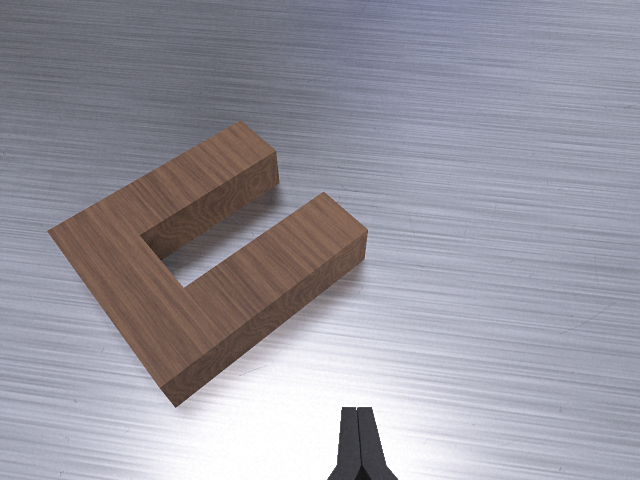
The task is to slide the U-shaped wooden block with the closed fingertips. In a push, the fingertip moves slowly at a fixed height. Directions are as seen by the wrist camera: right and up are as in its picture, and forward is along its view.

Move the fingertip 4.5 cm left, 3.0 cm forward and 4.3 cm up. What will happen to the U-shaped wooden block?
It slides along with almost no turn.
